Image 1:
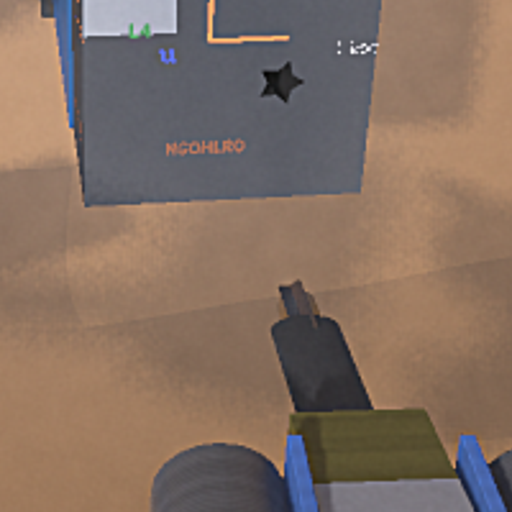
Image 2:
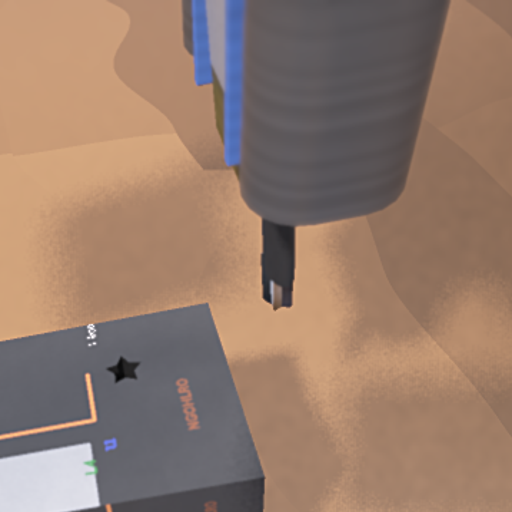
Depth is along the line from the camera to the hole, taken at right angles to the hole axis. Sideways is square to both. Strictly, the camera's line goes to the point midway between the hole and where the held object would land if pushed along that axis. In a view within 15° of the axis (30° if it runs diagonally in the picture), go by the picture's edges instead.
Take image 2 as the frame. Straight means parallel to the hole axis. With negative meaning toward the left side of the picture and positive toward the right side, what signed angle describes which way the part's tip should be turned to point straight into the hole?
-3°

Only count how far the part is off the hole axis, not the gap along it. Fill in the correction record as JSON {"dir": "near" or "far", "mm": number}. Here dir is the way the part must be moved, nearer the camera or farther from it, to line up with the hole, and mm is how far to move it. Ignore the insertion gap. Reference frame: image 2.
{"dir": "near", "mm": 5.8}

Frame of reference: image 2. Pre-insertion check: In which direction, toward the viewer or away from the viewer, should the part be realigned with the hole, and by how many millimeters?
Toward the viewer, 5.8 mm

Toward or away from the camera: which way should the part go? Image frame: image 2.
Toward the camera

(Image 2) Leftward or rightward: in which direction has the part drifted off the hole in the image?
Rightward

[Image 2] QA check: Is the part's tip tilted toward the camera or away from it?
The tip is tilted 3° away from the camera.

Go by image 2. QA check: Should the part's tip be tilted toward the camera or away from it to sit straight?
The tip should be tilted 3° toward the camera.

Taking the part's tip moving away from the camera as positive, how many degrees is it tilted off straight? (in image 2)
3°
